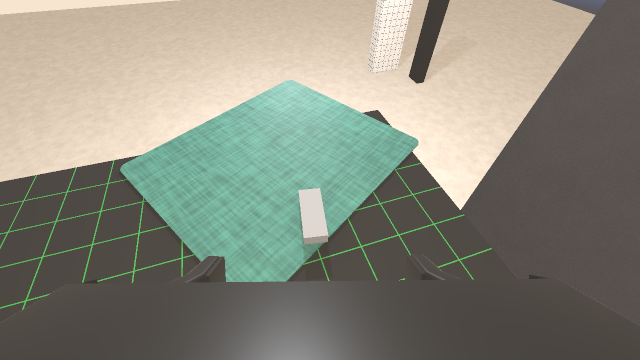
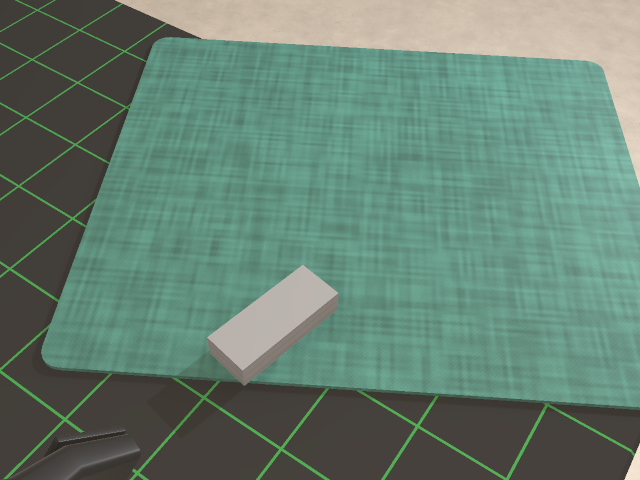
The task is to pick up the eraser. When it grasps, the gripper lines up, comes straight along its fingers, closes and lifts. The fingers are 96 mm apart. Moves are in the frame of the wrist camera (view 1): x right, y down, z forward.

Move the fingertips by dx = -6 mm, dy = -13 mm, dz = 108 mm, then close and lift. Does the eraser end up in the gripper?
Yes

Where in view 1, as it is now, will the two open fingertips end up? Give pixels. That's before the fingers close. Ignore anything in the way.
[260, 218] and [362, 217]
